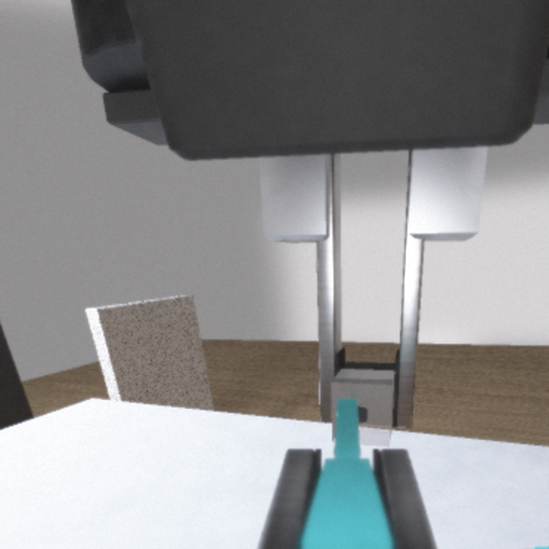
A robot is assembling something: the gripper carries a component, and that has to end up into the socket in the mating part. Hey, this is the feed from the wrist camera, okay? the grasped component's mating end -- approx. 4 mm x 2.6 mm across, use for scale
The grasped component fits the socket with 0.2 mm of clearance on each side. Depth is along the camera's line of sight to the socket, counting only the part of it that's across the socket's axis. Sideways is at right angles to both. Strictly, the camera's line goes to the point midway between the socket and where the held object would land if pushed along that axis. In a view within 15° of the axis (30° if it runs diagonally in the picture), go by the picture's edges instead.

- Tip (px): (347, 396)
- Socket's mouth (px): (360, 415)
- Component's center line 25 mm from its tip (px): (347, 442)
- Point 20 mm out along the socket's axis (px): (348, 448)
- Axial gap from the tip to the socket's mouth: 2.9 mm
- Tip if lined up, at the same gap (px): (359, 419)
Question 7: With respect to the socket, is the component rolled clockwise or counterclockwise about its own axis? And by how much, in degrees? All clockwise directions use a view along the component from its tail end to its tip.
0 degrees
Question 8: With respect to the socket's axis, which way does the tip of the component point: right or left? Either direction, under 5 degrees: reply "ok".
Left
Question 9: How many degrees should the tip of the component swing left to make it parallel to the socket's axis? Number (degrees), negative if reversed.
-9
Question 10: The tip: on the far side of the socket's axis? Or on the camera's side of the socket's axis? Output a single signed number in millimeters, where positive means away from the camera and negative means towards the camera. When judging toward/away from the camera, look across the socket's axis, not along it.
-3.9
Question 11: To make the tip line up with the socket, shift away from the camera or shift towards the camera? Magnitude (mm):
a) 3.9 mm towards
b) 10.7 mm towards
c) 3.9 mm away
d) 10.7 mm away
c
